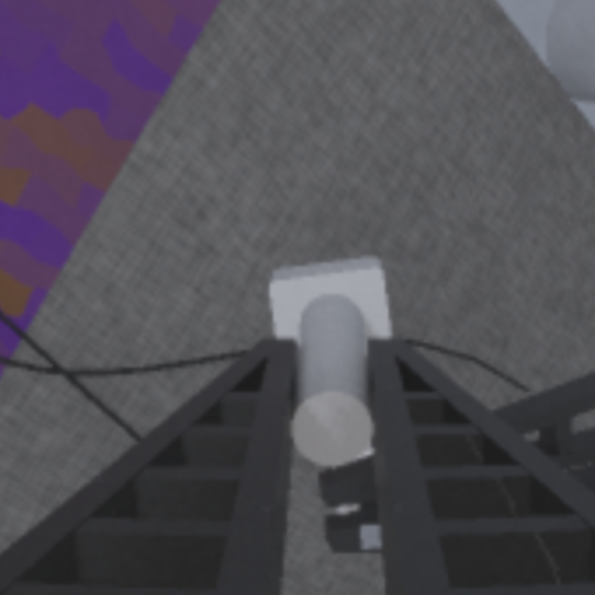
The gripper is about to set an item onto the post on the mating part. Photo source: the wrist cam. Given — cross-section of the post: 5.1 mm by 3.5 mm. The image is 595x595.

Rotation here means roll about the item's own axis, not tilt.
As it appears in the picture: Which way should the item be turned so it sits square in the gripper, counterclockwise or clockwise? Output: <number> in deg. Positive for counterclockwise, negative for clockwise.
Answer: -7
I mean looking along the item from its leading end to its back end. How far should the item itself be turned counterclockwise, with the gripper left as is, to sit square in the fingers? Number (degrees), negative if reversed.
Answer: 7
